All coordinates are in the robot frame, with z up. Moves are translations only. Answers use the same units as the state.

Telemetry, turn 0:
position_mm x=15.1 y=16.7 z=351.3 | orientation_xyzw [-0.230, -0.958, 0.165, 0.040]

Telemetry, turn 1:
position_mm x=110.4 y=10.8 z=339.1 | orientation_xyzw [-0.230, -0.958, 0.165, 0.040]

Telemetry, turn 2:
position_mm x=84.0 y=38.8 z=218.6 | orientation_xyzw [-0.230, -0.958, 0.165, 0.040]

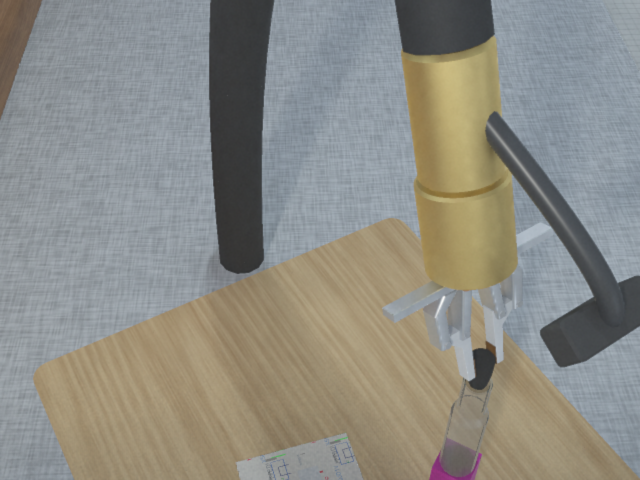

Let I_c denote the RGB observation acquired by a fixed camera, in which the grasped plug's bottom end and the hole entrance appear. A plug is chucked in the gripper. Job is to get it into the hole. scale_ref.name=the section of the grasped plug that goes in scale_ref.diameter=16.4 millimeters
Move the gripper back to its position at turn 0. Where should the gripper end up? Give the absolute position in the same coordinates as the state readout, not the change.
x=15.1 y=16.7 z=351.3

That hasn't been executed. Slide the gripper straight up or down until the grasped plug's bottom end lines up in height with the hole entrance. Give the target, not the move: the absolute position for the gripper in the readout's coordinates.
x=84.0 y=38.8 z=217.8
